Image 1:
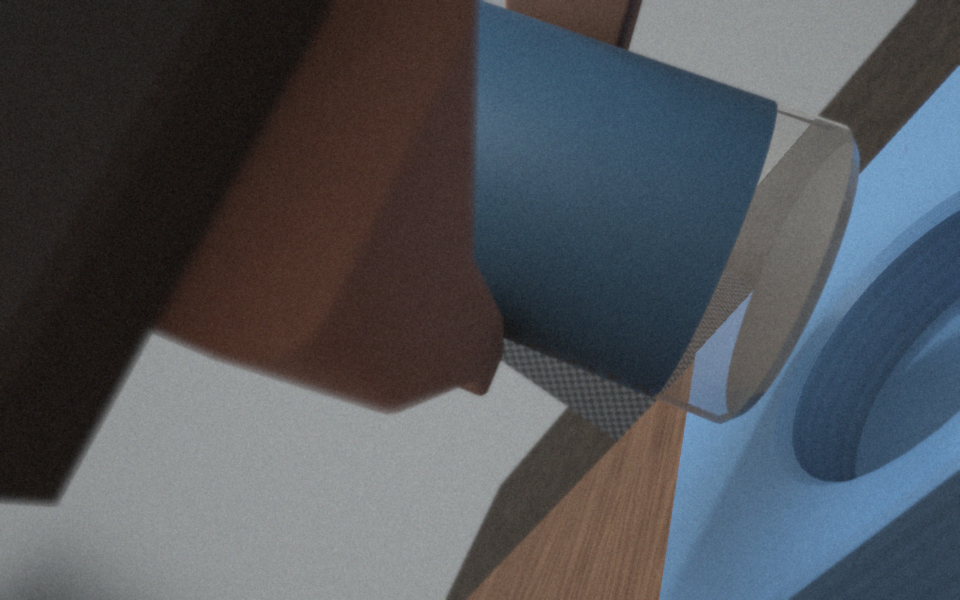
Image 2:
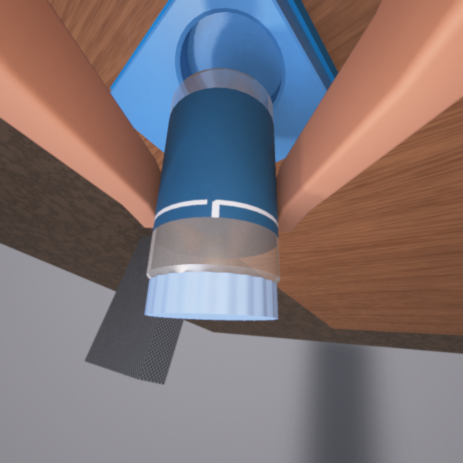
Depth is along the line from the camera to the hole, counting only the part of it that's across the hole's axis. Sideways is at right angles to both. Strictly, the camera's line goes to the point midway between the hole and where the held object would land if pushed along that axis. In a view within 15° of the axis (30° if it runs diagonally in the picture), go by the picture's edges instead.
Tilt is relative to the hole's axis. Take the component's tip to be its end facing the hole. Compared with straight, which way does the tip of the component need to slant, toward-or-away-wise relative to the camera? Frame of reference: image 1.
Away from the camera
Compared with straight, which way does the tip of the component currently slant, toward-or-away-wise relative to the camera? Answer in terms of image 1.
Toward the camera
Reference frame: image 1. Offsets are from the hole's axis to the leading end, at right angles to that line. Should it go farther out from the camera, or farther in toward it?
Farther in toward the camera, 7.6 mm.
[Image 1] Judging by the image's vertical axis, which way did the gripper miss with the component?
Down
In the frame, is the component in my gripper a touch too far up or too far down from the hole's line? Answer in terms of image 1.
down
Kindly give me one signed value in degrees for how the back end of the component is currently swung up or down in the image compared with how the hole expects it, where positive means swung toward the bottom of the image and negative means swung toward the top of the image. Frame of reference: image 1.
+14.1°
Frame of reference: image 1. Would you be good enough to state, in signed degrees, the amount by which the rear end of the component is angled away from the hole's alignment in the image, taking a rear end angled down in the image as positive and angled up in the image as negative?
+14.1°
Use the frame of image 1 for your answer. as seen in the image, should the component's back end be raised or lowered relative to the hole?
it should be raised.
